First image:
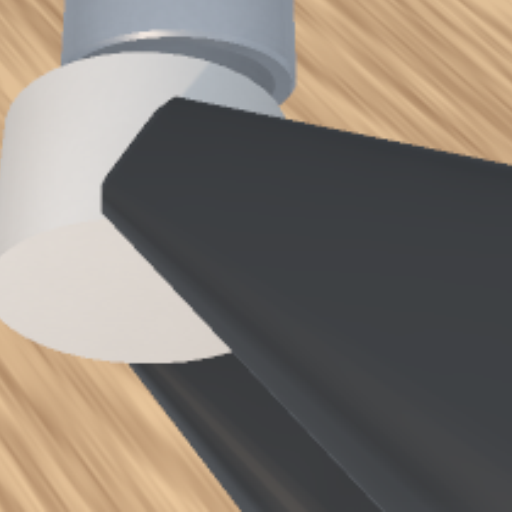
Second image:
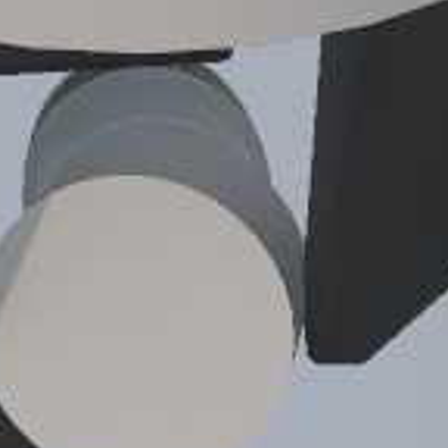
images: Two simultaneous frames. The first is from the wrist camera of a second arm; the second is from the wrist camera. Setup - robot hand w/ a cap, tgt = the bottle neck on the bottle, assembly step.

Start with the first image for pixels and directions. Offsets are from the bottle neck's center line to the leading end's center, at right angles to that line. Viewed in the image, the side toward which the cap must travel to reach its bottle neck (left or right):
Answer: Right

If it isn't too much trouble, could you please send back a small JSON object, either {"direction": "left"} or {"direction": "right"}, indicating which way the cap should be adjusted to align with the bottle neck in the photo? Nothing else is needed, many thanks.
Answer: {"direction": "right"}

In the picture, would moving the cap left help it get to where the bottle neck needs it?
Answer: No

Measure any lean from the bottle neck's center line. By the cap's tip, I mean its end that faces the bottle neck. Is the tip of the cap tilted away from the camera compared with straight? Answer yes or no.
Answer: yes

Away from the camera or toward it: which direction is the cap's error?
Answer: Away from the camera.

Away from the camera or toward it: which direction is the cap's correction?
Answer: Toward the camera.

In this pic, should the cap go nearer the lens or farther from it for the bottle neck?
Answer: Nearer
